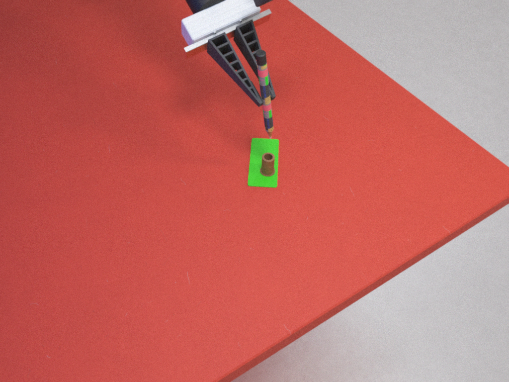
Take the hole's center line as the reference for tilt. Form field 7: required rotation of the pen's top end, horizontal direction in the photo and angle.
Right, 6.5°
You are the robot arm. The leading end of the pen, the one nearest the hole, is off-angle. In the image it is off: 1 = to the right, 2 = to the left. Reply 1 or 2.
1
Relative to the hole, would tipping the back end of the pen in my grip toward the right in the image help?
Yes
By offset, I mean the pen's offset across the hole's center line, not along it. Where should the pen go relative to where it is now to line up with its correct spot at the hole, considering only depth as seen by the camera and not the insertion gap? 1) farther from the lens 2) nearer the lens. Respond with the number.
2
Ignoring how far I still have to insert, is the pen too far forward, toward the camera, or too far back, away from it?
It's too far back.
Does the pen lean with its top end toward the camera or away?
toward
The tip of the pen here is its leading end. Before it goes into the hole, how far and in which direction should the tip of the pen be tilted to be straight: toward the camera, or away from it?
6.5° toward the camera
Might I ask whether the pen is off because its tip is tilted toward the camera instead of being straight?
No
